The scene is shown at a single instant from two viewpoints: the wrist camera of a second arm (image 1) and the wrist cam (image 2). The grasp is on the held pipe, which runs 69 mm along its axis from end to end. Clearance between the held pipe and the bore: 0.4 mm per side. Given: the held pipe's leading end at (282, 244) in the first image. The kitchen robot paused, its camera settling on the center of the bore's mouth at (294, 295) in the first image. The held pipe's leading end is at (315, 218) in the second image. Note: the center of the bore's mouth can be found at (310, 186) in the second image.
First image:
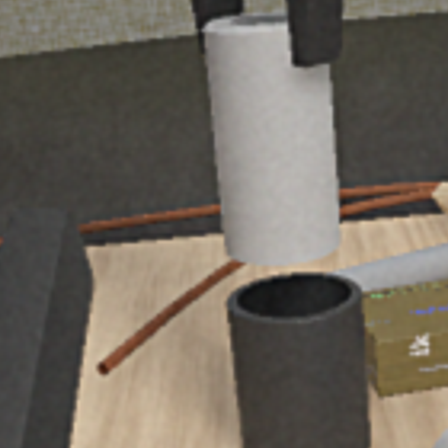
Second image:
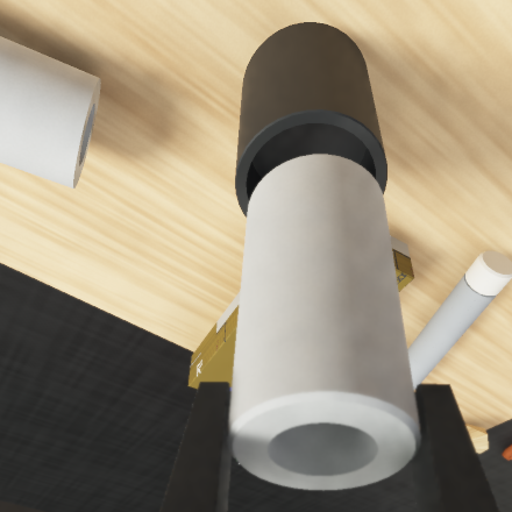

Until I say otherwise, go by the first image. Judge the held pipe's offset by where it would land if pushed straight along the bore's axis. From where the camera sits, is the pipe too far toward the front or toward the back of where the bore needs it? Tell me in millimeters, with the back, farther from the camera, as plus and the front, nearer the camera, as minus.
-1 mm
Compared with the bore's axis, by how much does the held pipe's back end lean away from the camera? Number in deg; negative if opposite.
-1.2
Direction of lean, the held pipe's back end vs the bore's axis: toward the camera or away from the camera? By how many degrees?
Toward, 1.2°
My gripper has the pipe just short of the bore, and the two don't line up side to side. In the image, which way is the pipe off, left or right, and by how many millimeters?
Left, 2 mm
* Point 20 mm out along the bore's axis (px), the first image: (288, 234)
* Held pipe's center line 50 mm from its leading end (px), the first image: (269, 82)
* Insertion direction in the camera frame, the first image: [0.10, 0.95, 0.30]
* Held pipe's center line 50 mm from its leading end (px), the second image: (319, 371)
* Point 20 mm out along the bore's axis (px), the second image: (313, 232)
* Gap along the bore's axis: 17 mm
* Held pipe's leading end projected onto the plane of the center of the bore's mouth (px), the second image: (312, 179)
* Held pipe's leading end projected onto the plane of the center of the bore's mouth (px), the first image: (287, 297)
